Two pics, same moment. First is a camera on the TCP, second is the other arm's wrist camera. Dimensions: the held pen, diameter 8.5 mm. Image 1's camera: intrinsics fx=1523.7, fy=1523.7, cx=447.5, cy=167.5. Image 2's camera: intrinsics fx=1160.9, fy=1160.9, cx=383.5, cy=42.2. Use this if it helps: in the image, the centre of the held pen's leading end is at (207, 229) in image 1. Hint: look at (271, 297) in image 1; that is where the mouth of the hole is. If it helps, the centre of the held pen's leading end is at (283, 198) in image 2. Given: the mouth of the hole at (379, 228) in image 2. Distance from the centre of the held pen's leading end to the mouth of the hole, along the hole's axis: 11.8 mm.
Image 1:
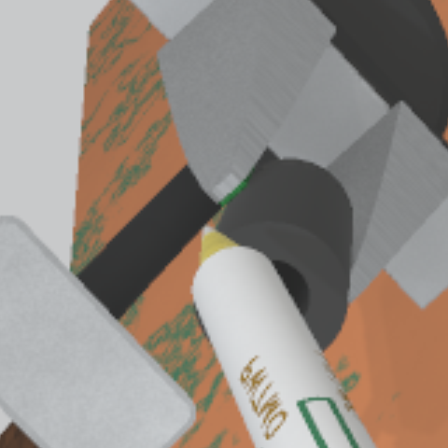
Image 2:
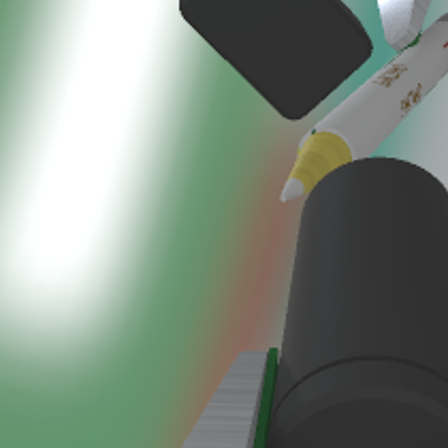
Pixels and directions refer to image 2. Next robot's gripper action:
Tilt the held pen's rear end 17 degrees to the left and 5 degrees toward the viewer, pivoting on its leading end. Move the held pen 12 mm to the right and 4 mm toward the viewer. Then slide it straight in.
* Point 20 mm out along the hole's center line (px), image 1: (258, 349)
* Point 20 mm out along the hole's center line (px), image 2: (381, 150)
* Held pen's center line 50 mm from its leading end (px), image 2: (396, 88)
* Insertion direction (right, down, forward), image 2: [-0.01, 0.36, -0.93]
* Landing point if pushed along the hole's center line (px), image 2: (274, 248)
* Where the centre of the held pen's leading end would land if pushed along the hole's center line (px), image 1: (218, 205)

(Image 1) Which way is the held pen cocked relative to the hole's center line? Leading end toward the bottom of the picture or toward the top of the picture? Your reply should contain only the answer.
Up

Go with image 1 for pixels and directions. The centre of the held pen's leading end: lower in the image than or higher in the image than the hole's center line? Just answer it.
Higher
